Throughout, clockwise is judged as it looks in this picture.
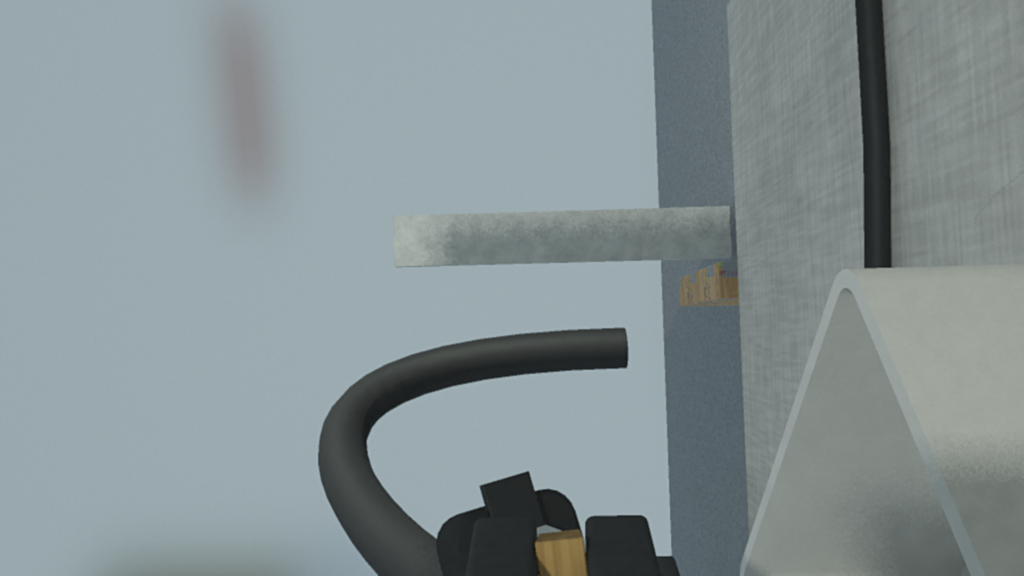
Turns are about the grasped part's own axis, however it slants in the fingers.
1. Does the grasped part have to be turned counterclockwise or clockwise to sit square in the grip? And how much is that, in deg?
5° clockwise
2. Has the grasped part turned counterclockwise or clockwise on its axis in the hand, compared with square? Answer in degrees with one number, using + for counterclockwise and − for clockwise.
5
